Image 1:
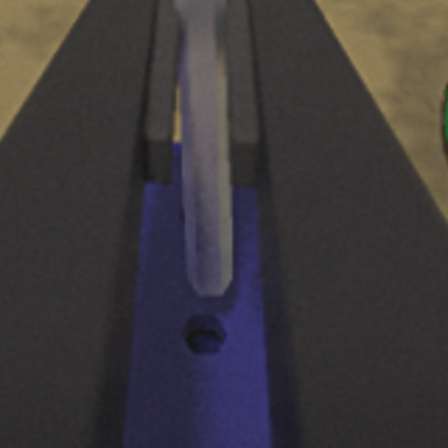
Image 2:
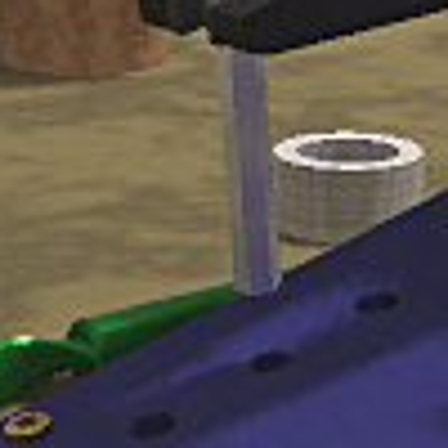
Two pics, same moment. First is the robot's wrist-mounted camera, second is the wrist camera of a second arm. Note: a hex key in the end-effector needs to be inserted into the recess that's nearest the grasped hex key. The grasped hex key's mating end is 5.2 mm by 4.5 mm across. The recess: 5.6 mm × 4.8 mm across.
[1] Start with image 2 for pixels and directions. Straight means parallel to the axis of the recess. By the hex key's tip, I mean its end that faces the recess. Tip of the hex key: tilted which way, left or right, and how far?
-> 3° to the left
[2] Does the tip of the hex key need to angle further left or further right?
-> Further right
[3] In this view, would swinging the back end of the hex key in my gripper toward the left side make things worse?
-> No
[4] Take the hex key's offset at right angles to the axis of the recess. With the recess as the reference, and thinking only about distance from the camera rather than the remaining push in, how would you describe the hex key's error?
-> Further from the camera than the target
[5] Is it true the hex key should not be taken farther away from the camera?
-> Yes
